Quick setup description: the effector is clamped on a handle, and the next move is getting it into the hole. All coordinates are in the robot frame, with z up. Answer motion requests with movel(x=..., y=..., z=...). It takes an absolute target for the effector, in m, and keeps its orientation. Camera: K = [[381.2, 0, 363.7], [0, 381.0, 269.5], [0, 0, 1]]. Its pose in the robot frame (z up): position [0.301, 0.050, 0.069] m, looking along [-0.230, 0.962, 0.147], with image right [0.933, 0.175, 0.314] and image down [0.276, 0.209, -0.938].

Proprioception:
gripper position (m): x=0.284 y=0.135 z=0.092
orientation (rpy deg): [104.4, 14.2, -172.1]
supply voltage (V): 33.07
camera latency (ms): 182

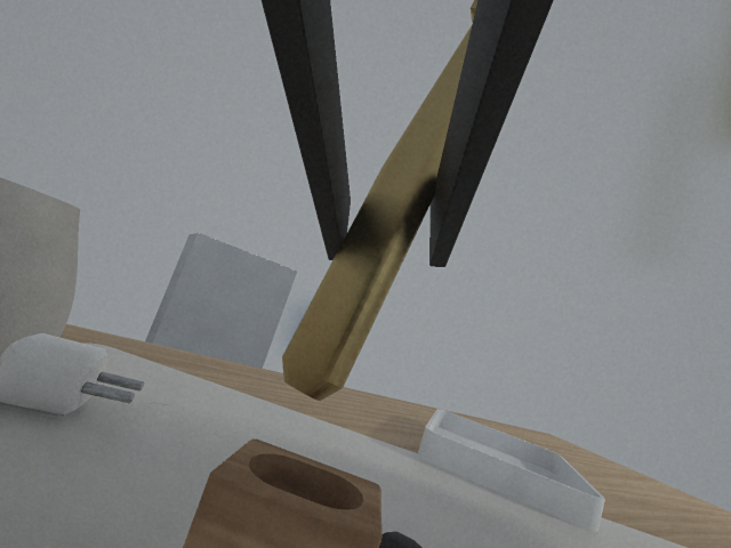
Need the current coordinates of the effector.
x=0.284 y=0.135 z=0.092

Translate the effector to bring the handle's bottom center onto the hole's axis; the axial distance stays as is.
movel(x=0.292, y=0.126, z=0.092)
